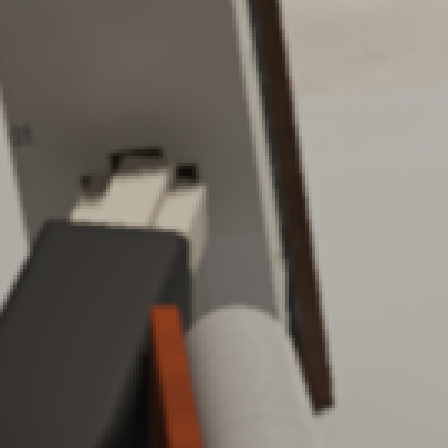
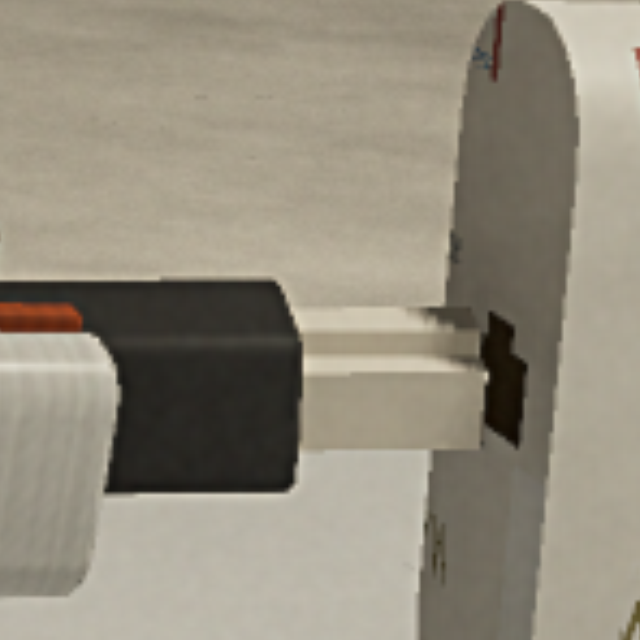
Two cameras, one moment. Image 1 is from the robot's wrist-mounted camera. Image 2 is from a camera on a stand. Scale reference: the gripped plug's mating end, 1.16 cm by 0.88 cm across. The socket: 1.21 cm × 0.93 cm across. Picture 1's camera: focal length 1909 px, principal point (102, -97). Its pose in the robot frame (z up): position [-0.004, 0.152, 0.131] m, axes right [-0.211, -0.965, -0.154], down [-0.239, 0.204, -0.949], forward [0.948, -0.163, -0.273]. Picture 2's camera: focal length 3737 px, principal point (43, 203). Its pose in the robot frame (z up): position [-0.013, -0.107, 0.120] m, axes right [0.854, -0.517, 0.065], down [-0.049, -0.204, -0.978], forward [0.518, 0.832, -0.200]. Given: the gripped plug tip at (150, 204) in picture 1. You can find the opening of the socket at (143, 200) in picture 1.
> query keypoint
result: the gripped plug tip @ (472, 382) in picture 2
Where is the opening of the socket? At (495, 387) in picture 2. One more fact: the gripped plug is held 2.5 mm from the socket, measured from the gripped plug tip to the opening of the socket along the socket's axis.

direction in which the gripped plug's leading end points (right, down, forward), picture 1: [0.23, -0.36, 0.91]
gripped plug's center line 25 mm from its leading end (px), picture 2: (162, 385)
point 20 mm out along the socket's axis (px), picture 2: (259, 387)
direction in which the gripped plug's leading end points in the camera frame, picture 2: [1.00, -0.01, 0.09]
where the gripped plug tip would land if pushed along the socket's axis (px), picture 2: (501, 382)
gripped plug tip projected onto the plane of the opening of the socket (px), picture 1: (152, 193)
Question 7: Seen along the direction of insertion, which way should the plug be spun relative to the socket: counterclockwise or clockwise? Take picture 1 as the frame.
It should be spun counterclockwise.
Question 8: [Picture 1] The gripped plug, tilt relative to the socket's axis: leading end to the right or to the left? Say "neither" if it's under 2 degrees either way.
right
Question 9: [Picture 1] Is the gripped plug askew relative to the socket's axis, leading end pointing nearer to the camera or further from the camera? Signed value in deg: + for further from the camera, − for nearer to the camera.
-6
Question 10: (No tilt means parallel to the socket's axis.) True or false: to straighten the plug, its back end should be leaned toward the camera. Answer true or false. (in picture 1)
true
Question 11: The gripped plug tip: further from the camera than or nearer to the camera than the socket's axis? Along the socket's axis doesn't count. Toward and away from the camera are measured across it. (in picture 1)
nearer
